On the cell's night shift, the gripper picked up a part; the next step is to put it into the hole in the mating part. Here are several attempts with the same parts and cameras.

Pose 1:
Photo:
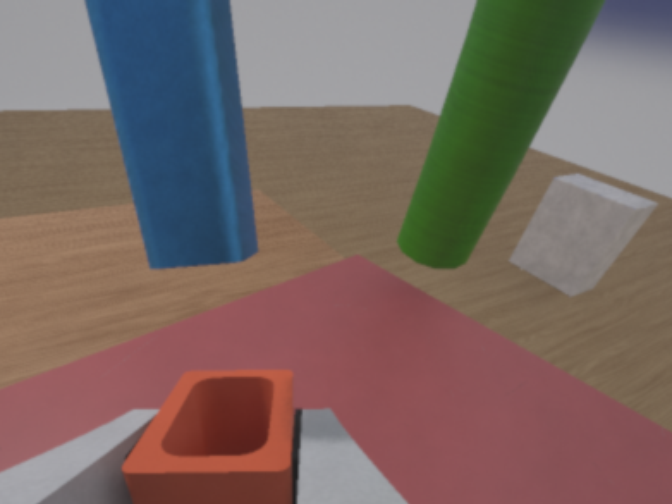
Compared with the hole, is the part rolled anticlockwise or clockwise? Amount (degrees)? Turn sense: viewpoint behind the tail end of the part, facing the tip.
0°
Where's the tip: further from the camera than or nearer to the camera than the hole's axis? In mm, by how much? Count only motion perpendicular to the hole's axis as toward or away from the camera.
further, 2.9 mm

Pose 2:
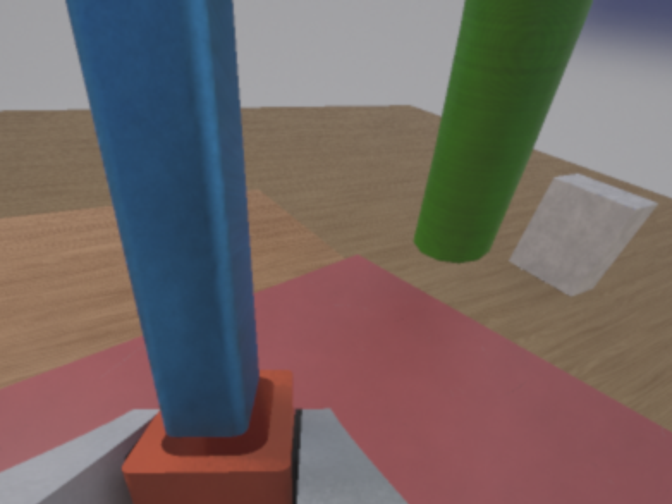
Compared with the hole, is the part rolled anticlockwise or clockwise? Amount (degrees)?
0°
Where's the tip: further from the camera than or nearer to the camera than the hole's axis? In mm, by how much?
nearer, 1.4 mm

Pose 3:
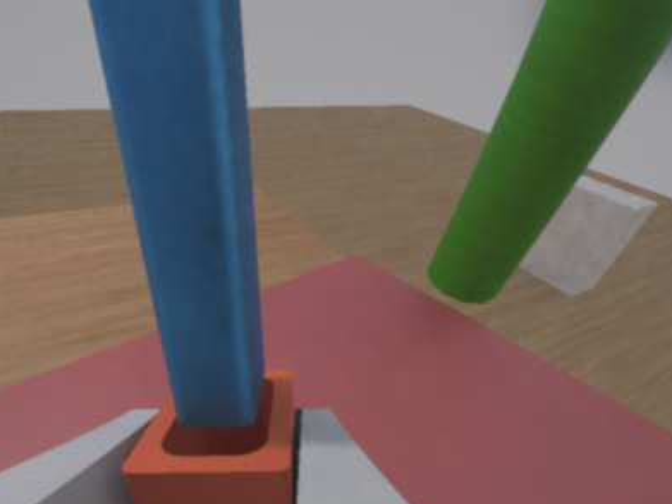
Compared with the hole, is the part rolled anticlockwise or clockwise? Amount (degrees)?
0°
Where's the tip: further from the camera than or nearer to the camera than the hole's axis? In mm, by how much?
further, 1.8 mm

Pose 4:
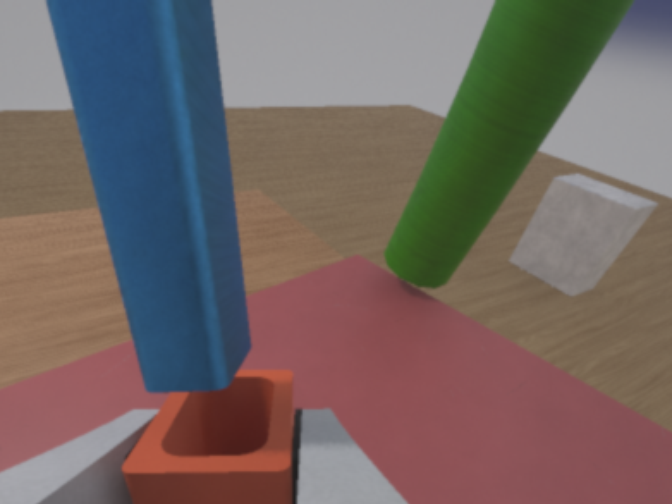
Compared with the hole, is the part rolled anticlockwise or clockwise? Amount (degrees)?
clockwise, 3°

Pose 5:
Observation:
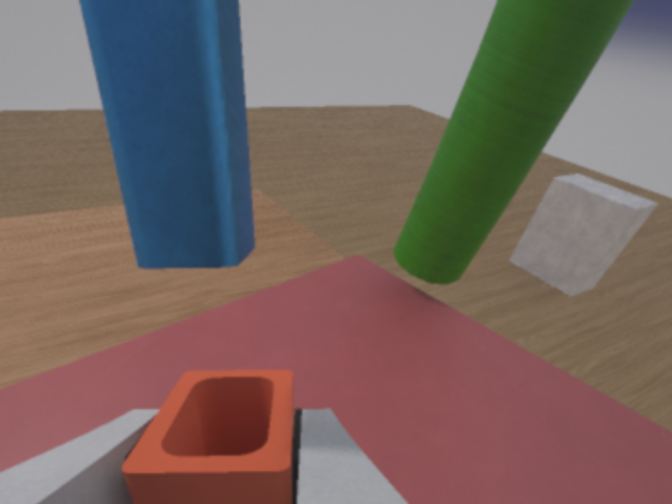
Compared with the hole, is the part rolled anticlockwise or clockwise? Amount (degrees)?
0°
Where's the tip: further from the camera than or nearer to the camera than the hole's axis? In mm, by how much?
nearer, 0.2 mm

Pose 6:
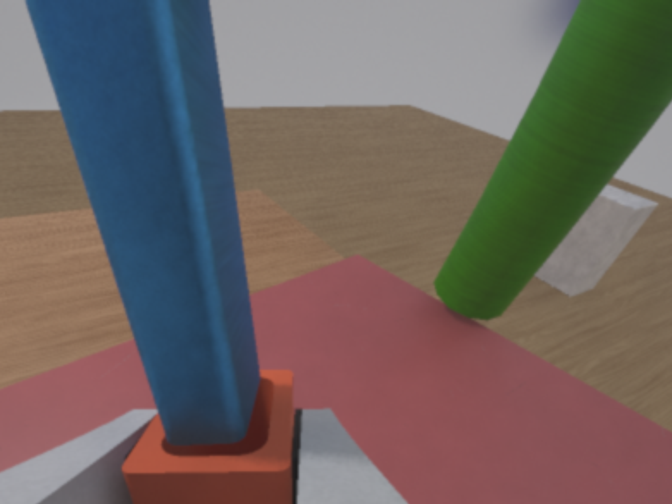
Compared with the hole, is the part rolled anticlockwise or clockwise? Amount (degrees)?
clockwise, 2°
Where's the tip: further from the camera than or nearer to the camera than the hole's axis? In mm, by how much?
nearer, 0.7 mm

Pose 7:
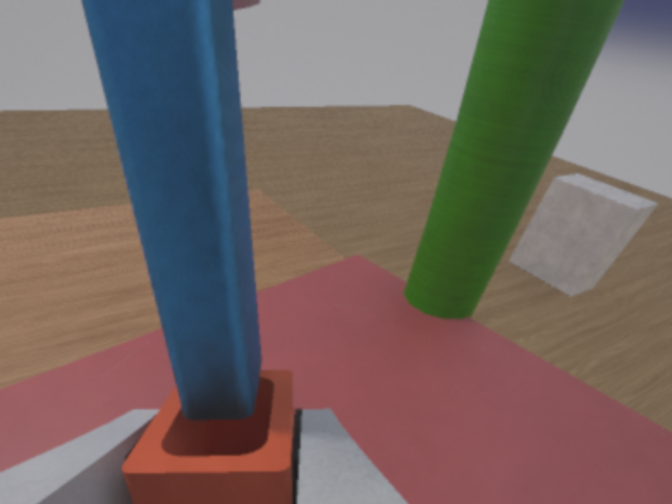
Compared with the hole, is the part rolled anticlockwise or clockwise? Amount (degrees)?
0°
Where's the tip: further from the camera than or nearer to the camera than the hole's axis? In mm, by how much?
further, 7.6 mm

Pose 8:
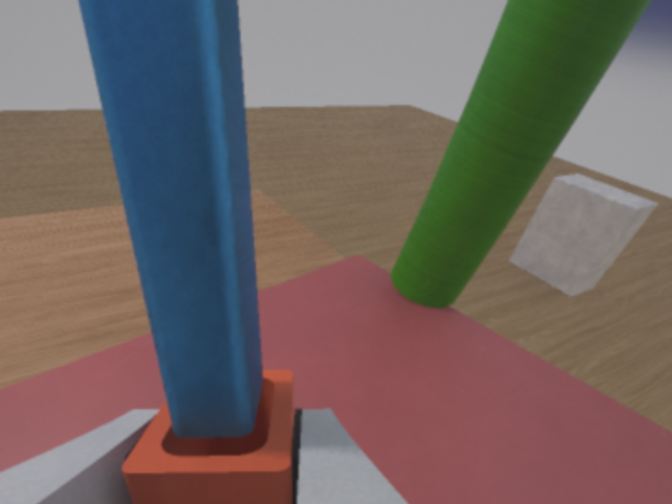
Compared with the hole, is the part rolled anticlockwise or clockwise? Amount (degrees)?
0°
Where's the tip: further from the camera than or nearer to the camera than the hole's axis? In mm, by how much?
0.0 mm
